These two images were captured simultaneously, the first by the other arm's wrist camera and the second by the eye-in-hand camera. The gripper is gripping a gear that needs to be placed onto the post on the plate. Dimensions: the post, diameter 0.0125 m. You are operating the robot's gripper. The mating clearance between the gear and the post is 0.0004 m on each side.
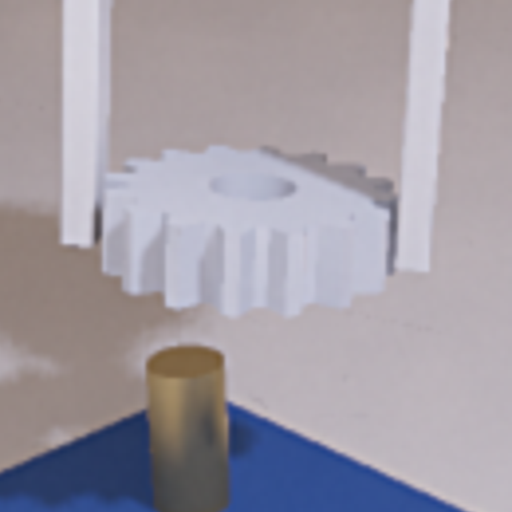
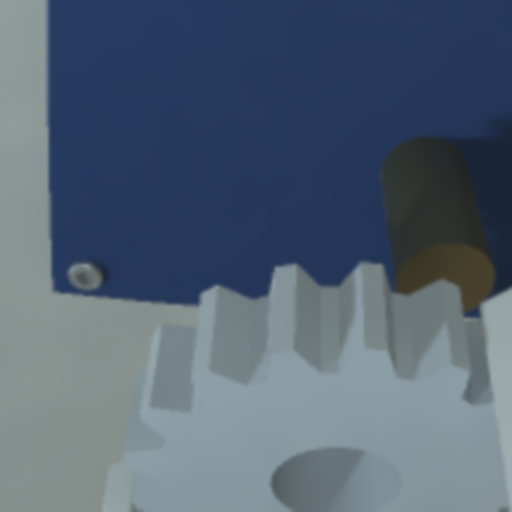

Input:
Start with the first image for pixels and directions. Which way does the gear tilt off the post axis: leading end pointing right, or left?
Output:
left
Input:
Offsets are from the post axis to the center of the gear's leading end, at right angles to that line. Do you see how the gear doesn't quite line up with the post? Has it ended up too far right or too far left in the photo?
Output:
It's ended up too far right.
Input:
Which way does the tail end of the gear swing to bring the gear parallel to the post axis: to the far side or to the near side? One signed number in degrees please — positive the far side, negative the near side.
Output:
-2
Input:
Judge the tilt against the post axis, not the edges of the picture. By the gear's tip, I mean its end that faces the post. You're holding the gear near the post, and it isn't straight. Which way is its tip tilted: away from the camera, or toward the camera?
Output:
toward
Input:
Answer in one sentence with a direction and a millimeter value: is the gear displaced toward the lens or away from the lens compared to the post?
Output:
It is displaced 10 mm toward the lens.
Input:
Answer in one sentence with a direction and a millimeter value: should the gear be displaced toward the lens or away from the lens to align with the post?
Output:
It should be displaced 10 mm away from the lens.
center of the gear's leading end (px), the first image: (249, 262)
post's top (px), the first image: (185, 361)
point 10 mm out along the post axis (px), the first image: (182, 303)
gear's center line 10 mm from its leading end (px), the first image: (252, 198)
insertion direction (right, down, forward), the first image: [0.00, 0.95, 0.32]
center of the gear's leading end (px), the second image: (335, 400)
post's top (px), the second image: (445, 281)
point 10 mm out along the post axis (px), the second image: (455, 333)
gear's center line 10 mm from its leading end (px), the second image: (335, 470)
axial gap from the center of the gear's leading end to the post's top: 20 mm
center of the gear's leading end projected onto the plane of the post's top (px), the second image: (328, 287)
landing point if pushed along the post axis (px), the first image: (253, 385)
